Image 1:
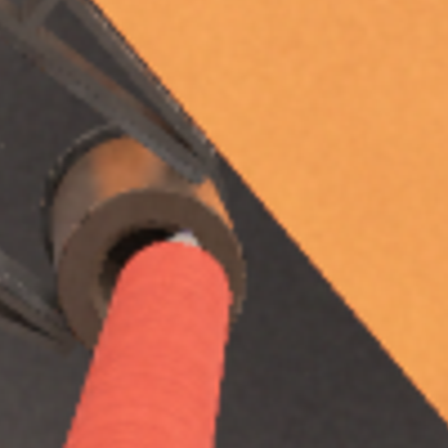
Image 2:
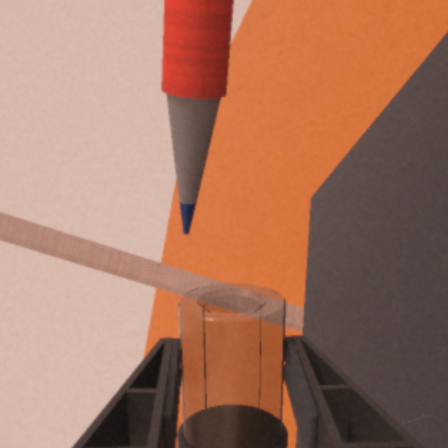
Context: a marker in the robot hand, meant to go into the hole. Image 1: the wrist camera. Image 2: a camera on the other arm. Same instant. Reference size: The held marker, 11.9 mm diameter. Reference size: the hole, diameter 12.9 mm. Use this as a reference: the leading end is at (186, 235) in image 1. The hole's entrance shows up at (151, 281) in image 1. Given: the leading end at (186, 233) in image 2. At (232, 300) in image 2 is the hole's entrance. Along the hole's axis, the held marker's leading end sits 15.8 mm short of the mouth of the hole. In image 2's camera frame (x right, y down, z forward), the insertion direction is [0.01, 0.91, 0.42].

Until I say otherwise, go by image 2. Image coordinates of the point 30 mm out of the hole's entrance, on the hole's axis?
(231, 158)
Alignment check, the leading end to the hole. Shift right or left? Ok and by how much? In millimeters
right, 9.4 mm
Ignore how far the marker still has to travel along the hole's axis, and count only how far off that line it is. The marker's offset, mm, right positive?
-9.4 mm
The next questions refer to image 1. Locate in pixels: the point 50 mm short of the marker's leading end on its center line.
(158, 363)
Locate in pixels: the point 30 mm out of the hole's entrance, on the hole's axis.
(168, 350)
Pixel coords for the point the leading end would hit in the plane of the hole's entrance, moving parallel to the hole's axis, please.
(176, 204)
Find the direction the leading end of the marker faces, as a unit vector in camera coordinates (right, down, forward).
[0.10, -0.38, 0.92]
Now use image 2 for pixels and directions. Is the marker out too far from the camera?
No
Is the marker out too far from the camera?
No
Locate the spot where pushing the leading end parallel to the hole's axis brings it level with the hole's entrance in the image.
(188, 306)
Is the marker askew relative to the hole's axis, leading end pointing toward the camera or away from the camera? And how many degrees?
away, 6°
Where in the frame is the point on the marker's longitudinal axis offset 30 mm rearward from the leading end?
(194, 75)
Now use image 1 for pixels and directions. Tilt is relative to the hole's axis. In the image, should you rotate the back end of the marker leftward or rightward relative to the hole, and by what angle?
Rightward, 8°
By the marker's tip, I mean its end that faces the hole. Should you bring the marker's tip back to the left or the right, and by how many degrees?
The left, 8°
